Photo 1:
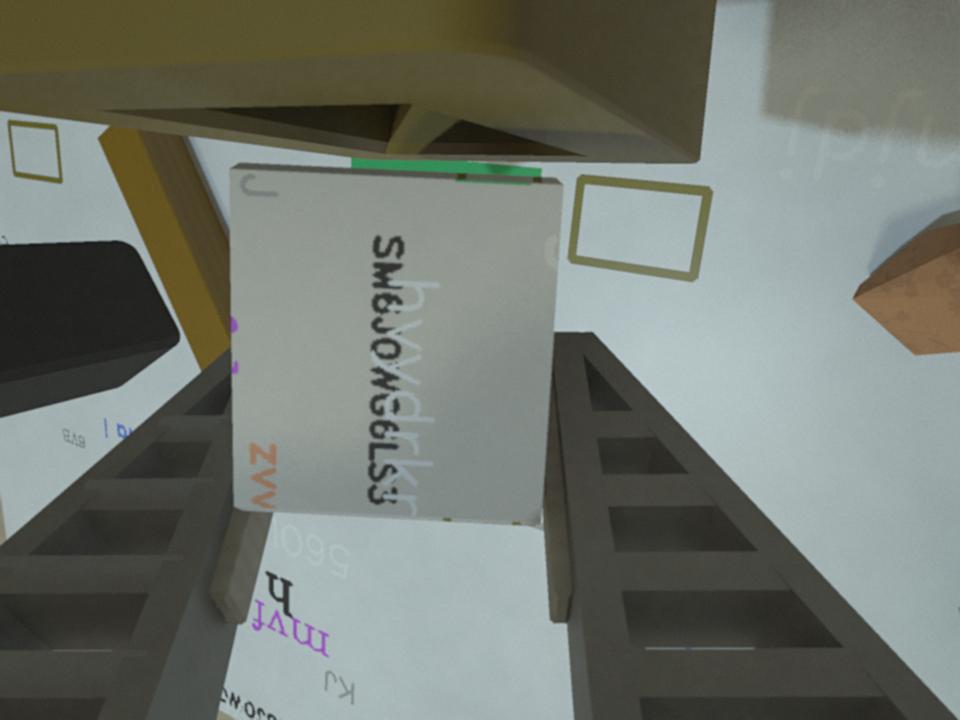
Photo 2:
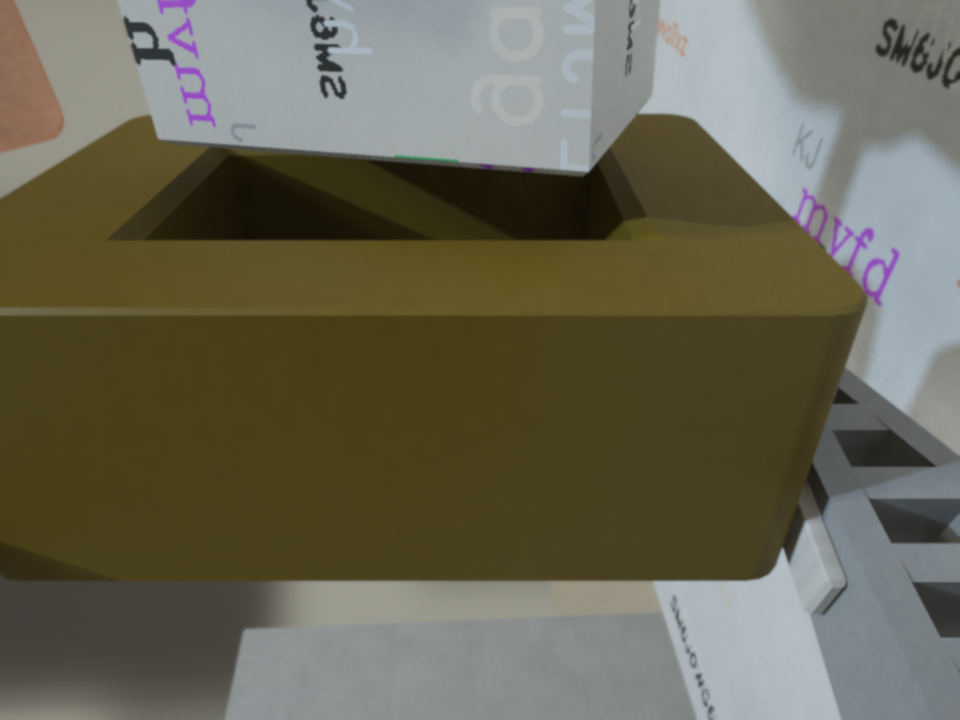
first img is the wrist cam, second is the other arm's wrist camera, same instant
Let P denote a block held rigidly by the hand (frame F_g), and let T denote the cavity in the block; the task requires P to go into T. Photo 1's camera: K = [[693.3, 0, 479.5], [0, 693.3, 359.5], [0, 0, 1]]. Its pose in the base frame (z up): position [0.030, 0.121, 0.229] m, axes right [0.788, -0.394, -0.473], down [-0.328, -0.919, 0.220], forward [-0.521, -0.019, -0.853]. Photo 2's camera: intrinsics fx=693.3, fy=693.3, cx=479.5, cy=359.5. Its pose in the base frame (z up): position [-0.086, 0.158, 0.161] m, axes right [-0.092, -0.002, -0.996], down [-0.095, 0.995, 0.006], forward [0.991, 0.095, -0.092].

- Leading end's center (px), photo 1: (424, 188)
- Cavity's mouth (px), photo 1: (392, 137)
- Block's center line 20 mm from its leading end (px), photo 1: (418, 362)
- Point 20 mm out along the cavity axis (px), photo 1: (390, 315)
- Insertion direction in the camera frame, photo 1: [0.04, -0.97, -0.22]
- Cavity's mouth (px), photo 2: (399, 181)
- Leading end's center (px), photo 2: (415, 122)
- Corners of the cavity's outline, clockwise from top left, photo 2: (129, 233), (226, 143), (595, 143), (639, 233)
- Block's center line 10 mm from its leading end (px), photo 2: (405, 18)
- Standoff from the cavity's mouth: 5.3 mm
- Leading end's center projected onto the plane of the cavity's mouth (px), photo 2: (418, 171)
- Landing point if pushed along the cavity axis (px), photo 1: (425, 139)
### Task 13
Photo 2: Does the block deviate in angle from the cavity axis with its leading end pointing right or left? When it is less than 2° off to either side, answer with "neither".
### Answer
Right
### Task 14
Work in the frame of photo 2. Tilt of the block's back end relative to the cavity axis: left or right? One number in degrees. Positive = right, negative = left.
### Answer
-2.6
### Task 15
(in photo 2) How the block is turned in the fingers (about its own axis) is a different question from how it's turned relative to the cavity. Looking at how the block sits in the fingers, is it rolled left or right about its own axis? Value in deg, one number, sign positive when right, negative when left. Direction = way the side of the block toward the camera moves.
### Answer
0.2
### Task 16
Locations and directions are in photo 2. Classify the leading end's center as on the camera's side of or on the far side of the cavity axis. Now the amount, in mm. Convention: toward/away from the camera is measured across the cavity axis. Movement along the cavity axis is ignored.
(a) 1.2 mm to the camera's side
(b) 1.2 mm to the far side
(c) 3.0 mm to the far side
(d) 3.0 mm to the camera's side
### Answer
c
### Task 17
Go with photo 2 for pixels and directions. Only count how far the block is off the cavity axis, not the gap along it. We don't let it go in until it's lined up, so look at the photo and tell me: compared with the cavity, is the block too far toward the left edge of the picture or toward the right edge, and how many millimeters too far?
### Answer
Toward the right edge, 2.0 mm
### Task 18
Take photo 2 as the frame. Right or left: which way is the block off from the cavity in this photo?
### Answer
It's off to the right.
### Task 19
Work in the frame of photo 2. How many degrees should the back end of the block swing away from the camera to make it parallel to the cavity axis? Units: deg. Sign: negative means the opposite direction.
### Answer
-0.9
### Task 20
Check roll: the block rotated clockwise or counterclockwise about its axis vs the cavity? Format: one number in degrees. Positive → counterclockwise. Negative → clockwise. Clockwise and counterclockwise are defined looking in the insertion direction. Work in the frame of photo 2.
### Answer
-22.1
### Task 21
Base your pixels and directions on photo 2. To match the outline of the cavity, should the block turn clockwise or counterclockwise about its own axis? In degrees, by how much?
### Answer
22.1° counterclockwise
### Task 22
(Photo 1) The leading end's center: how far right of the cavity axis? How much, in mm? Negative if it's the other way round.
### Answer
3.6
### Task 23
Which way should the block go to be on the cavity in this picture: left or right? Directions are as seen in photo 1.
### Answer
left
